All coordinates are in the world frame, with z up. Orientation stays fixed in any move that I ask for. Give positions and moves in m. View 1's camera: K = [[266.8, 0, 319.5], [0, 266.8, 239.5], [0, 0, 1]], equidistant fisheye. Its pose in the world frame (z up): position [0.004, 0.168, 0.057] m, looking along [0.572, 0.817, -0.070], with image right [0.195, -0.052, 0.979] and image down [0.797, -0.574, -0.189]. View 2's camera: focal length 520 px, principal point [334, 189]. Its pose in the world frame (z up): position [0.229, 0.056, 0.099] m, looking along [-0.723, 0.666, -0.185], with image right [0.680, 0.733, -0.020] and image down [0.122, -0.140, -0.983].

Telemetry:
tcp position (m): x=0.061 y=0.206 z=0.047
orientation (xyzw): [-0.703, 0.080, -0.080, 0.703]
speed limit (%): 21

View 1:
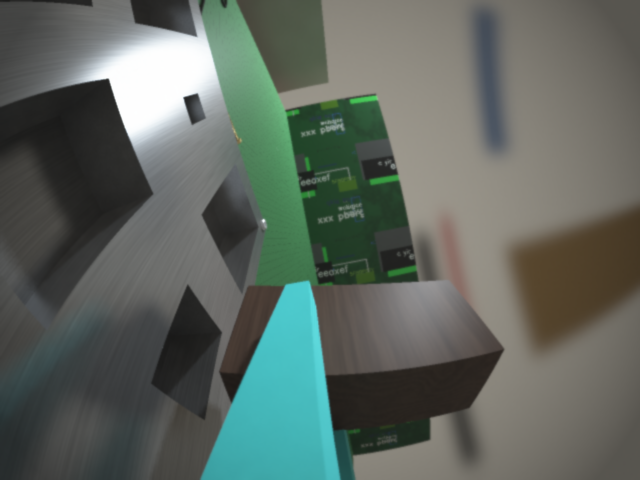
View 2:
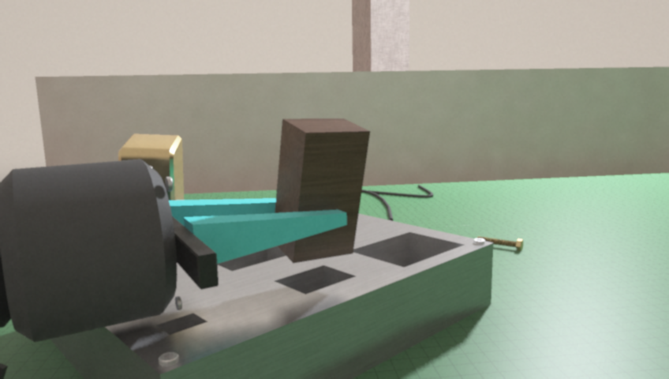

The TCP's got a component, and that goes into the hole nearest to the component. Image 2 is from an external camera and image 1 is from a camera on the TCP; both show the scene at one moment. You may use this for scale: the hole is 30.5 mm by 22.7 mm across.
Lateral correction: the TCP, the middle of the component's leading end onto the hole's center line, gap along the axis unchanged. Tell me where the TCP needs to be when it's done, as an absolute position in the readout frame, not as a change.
x=0.061 y=0.207 z=0.047
